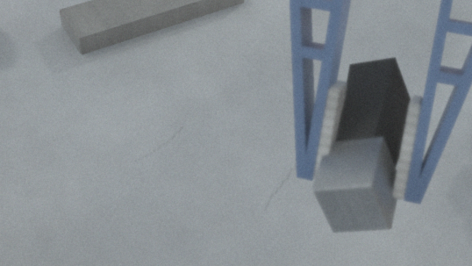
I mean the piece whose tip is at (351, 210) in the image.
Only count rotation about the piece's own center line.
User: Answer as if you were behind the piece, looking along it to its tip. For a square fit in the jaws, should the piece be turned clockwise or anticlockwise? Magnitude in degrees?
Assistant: Anticlockwise, 24°

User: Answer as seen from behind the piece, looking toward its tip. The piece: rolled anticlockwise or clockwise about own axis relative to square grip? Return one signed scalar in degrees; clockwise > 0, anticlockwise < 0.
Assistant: 24

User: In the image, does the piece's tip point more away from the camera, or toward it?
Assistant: Toward

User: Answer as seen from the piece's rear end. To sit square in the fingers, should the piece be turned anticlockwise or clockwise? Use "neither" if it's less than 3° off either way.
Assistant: Anticlockwise
